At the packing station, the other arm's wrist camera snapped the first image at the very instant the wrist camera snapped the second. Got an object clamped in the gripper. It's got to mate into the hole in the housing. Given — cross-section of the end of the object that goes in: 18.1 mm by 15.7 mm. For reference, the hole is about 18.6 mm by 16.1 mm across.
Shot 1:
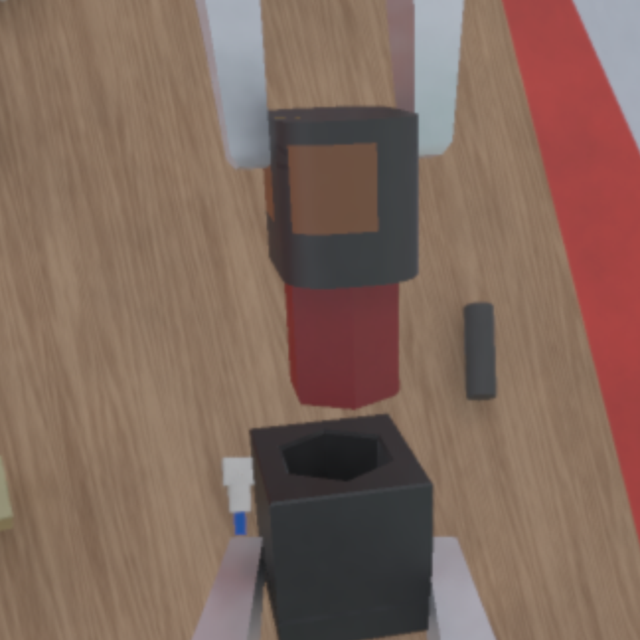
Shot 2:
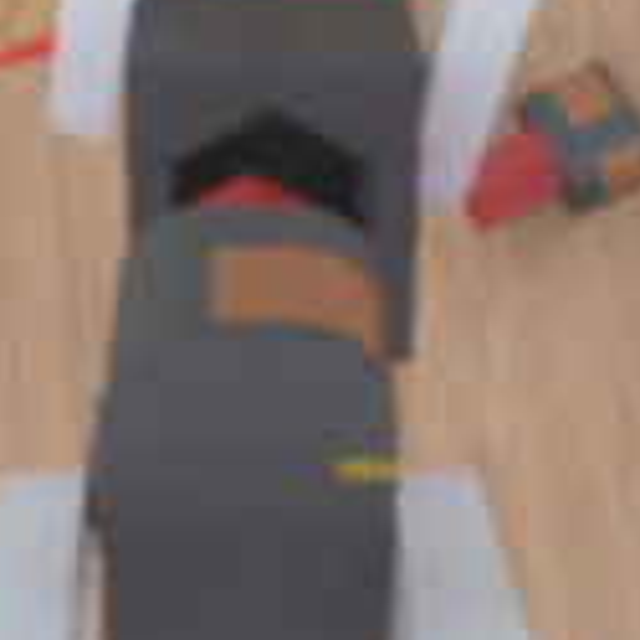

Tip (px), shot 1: (343, 390)
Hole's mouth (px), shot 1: (334, 453)
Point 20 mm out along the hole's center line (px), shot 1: (330, 334)
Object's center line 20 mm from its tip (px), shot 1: (339, 262)
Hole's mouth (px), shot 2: (272, 217)
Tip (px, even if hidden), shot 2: (249, 275)
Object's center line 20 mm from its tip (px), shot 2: (248, 393)
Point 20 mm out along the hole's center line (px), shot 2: (275, 316)
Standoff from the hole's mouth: 10.4 mm
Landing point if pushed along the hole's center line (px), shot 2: (249, 225)
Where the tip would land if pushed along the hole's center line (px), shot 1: (345, 450)
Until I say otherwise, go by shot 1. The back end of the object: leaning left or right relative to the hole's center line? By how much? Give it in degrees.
0°
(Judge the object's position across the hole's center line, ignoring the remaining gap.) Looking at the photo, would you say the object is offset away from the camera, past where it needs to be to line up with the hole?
Yes
